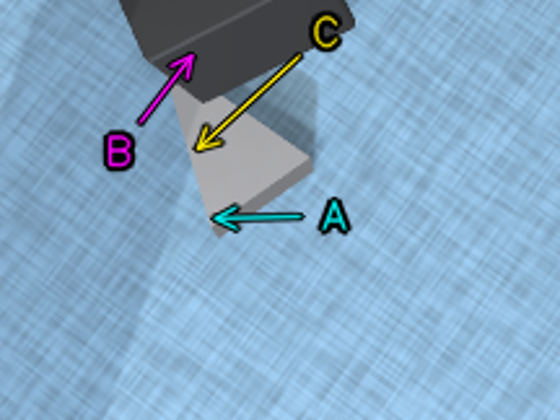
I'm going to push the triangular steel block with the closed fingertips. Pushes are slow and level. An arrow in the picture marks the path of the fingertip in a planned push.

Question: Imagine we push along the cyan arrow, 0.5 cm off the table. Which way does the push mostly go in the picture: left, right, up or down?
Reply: left

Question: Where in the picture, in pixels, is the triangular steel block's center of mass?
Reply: (229, 152)

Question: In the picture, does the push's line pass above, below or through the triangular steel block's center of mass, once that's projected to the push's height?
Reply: Below it

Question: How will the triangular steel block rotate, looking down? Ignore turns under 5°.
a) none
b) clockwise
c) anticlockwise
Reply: b
